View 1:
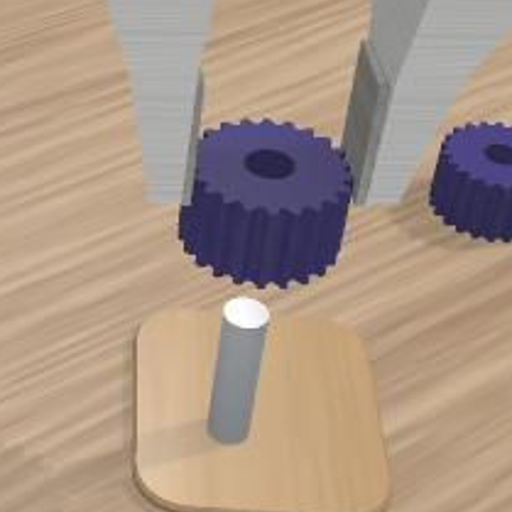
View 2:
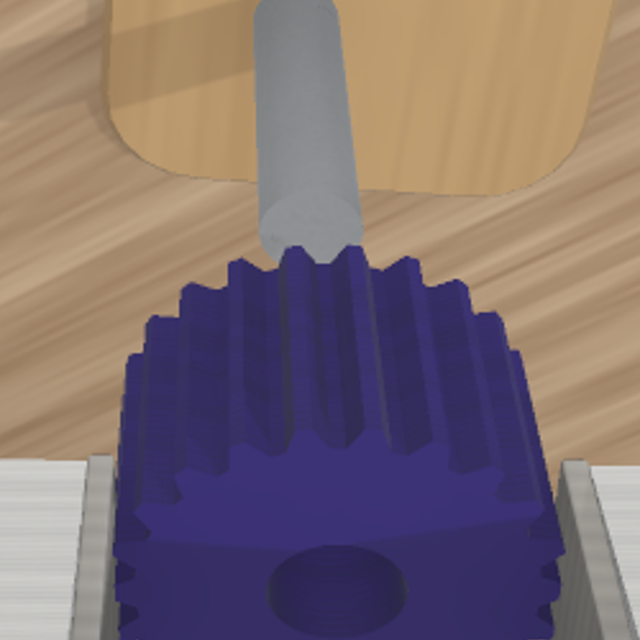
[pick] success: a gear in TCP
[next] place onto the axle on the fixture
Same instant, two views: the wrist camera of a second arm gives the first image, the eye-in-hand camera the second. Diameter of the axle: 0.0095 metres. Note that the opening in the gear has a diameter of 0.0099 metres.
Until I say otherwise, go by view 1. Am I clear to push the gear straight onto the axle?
Yes. It's lined up and straight, so slide it straight on.
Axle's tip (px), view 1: [246, 312]
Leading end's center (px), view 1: [258, 237]
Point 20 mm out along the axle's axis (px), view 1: [258, 237]
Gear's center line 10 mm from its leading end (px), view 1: [264, 196]
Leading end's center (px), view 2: [322, 399]
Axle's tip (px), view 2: [311, 232]
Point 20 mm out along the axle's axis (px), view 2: [323, 400]
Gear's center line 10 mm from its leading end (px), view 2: [330, 501]
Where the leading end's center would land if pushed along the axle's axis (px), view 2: [310, 231]
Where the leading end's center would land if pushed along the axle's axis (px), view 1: [246, 312]
